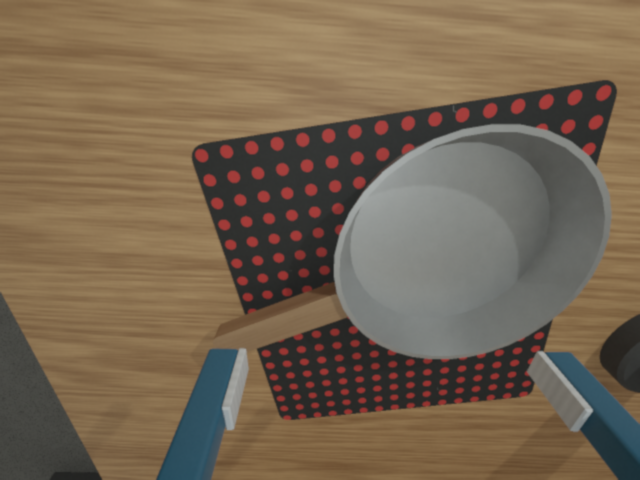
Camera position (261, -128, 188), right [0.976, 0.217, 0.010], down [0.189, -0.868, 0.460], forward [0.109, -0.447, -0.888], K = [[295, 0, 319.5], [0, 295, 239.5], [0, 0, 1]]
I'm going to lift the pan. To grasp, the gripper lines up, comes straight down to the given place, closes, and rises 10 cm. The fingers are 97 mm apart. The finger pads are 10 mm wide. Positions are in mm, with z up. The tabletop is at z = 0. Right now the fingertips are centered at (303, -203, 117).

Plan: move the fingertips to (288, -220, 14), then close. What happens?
It swings in the fingers, since they grip too far from its center of mass.
